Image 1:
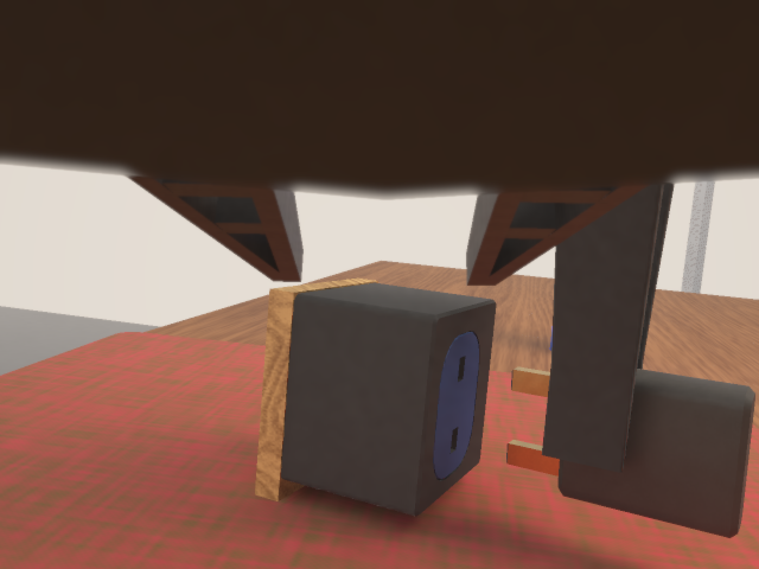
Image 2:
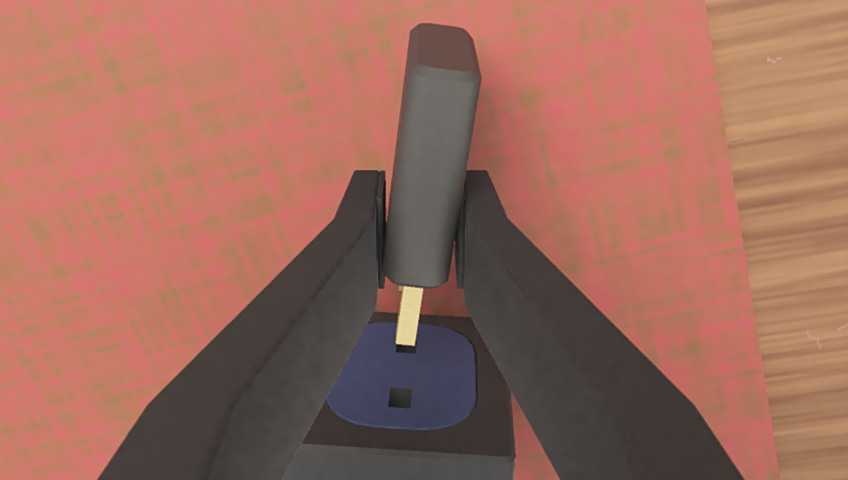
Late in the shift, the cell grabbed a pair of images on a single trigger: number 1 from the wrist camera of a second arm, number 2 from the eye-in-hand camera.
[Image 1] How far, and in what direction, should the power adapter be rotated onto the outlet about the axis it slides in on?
2.9 degrees clockwise
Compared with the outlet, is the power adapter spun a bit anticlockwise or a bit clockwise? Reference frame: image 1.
anticlockwise
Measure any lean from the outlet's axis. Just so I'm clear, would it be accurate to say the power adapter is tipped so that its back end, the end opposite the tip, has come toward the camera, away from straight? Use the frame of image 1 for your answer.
Yes
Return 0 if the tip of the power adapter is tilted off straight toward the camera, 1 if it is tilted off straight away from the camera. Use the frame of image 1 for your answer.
1
